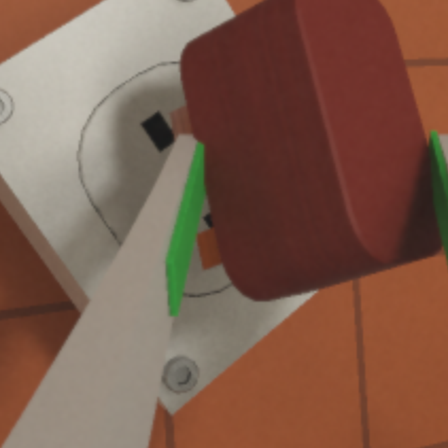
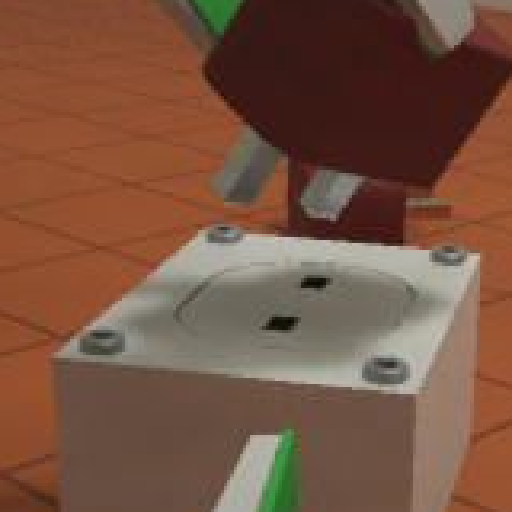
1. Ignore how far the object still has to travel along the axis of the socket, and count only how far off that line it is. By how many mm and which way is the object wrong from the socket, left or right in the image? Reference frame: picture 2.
4.2 mm left
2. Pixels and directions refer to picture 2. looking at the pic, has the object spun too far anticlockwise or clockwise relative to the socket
clockwise
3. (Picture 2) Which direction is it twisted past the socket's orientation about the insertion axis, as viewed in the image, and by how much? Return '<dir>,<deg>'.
clockwise,30.5
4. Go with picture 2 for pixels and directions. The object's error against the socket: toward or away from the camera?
Away
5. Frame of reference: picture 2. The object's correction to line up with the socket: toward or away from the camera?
Toward
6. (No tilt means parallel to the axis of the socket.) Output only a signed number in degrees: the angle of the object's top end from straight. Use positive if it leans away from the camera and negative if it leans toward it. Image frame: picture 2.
-7.7
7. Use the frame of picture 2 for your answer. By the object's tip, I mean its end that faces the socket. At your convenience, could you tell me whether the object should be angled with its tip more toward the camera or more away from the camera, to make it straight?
Toward
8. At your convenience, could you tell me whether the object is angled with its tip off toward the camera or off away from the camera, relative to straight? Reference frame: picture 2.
Away
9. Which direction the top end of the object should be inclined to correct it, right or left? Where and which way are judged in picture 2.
It should be inclined to the left.
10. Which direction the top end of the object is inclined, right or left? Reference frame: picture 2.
It is inclined to the right.
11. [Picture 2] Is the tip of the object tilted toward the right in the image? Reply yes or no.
no
